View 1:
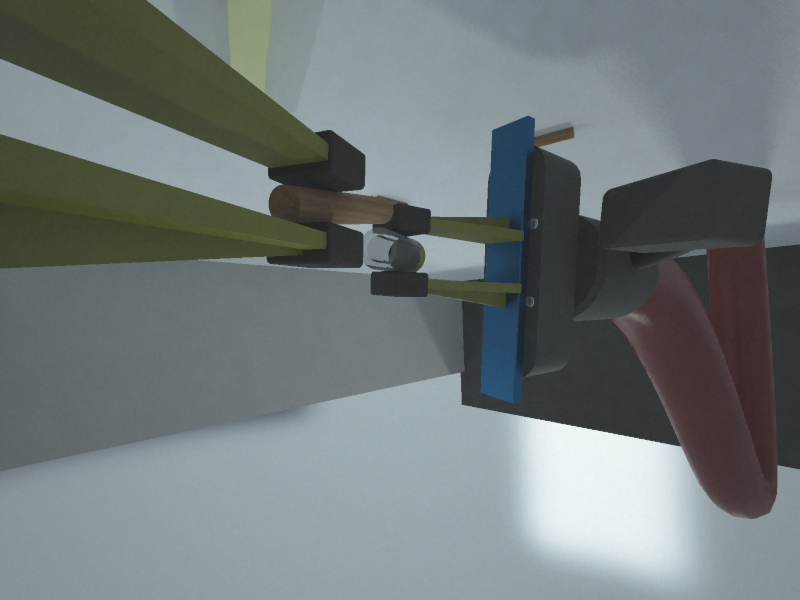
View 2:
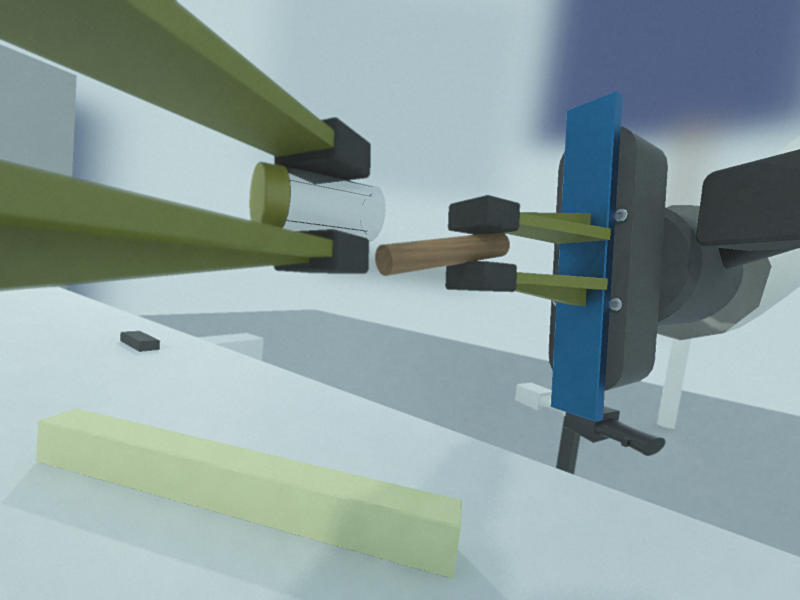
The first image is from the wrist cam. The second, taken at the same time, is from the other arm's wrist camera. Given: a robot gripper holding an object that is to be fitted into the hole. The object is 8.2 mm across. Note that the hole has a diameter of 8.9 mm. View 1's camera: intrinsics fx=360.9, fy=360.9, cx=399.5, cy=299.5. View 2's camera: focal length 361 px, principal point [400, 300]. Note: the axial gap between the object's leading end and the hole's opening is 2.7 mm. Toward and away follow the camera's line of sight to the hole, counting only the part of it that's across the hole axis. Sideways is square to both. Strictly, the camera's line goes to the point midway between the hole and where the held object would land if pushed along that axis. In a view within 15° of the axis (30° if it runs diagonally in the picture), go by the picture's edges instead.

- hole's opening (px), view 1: [377, 248]
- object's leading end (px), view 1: [381, 210]
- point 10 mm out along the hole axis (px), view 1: [363, 244]
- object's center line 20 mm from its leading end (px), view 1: [349, 208]
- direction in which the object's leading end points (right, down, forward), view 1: [0.39, -0.20, 0.90]
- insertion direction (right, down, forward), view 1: [0.39, -0.02, 0.92]
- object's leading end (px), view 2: [383, 260]
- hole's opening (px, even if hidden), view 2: [370, 214]
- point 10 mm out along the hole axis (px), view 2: [402, 219]
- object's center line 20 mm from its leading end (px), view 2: [441, 252]
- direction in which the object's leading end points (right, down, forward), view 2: [-0.81, 0.18, -0.56]
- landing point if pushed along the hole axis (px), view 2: [374, 259]
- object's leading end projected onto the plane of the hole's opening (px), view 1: [385, 212]

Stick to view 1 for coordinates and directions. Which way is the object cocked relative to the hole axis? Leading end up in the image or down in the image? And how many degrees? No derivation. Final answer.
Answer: 10 degrees up

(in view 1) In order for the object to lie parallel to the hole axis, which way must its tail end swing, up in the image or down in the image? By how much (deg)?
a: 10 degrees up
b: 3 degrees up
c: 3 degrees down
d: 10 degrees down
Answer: a

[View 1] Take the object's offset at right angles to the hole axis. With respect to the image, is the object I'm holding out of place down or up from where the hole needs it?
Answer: up

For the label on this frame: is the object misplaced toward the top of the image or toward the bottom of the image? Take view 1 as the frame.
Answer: Top

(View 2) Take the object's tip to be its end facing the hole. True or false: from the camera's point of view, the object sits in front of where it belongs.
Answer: True

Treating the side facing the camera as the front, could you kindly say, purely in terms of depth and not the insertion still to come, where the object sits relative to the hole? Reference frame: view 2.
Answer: In front of it
